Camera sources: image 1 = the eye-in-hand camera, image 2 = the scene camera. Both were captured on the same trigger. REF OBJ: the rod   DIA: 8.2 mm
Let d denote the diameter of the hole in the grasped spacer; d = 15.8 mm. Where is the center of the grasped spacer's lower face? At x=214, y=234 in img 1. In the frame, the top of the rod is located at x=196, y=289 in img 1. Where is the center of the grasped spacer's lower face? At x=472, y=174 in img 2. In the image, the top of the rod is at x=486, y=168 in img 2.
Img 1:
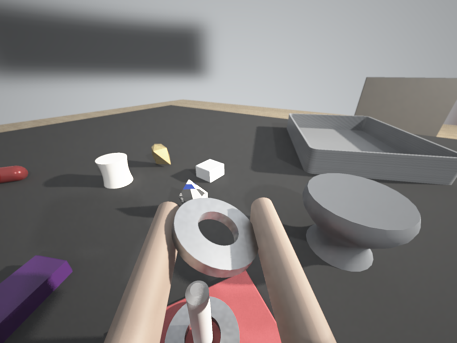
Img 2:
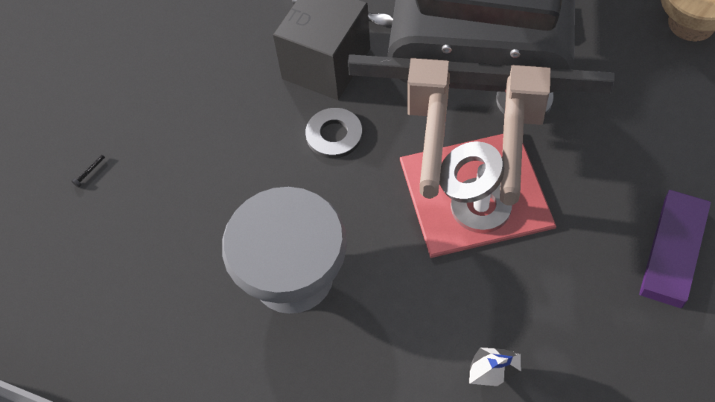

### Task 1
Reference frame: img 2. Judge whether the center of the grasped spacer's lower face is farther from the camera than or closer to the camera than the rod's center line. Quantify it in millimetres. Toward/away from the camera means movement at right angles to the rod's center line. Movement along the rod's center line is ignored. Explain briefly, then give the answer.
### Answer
Img 2: leading end at x=472, y=174, rod at x=486, y=168
Img 1: leading end at x=214, y=234, rod at x=196, y=289
Let g be the gap along the axis, d the offset away from img 2's camera, and s the offset to the right in img 2
s ≈ -6.2 mm
In img 2 it looks -3.7 mm out along the axis: 0.53 g + 0.85 d + 0.01 s = -3.7
In img 1 it looks 15.4 mm out along the axis: 0.5 g - 0.84 d + 0.21 s = 15.4
Solving: g = 12.8 mm, d = -12.3 mm
Final answer: 12.3 mm closer
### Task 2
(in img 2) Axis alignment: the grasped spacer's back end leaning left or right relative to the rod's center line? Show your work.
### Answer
Leading end at x=472, y=174
10 mm back along its center line: x=465, y=163
If it were straight, that would be at x=473, y=163
The difference has a component of 7.9 px left
At about 2.14 px/mm, that's 7.9 / 2.14 = 3.7 mm
Its back end leans asin(3.7 / 10) = 22° that way, so its leading end points right
Final answer: Left
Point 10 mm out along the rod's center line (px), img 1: x=194, y=271
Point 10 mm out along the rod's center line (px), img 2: x=487, y=157
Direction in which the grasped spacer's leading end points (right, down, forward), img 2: [0.41, 0.51, 0.75]
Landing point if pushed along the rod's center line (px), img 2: x=471, y=187
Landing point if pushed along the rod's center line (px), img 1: x=215, y=257
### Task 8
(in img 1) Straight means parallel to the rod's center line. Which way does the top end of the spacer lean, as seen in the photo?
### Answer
Right
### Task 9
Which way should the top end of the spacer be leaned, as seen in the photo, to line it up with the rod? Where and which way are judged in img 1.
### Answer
Left
